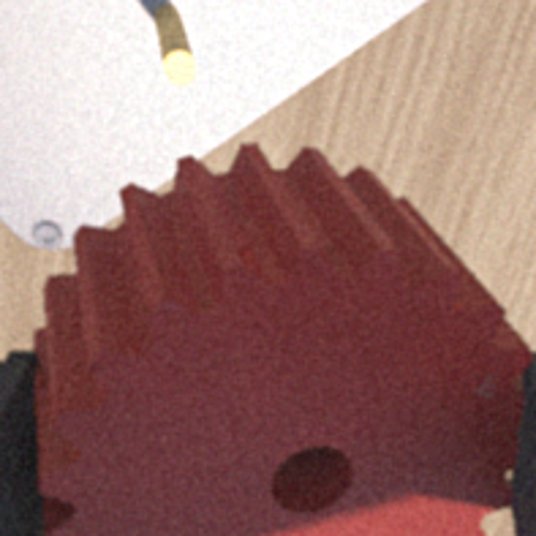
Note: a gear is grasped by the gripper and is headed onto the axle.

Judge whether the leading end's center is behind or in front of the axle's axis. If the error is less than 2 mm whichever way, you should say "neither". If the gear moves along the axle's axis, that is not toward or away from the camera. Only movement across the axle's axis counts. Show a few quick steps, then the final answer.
Leading end at (256, 346), axle at (180, 69)
Gap along the axis ≈ 87.1 mm
Pushed straight on, it lands at (183, 62)
Its miss has a component of 6.3 px toward the viewer
Scale that way ≈ 6.5 px/mm
Offset = 6.3 / 6.5 = 1.0 mm
Answer: neither

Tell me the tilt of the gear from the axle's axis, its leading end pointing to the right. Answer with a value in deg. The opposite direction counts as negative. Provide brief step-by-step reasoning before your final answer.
Leading end at (256, 346)
10 mm back along its center line: (285, 414)
If it were straight, that would be at (274, 416)
The difference has a component of 10.5 px to the right
At about 13.36 px/mm, that's 10.5 / 13.36 = 0.8 mm
Its tail end leans asin(0.8 / 10) = 5° that way, so its leading end points to the left
Answer: -5

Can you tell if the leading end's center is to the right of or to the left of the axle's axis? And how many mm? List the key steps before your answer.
Leading end at (256, 346), axle at (180, 69)
Gap along the axis ≈ 87.1 mm
Pushed straight on, it lands at (183, 62)
Its miss has a component of 4.6 px to the right
Scale that way ≈ 6.29 px/mm
Offset = 4.6 / 6.29 = 0.7 mm
Answer: Right, 0.7 mm

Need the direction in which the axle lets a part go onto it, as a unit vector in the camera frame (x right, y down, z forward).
[-0.25, -0.57, 0.78]

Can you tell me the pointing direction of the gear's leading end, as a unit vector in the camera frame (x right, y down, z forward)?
[-0.32, -0.56, 0.76]

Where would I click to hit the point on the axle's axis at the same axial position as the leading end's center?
(250, 358)
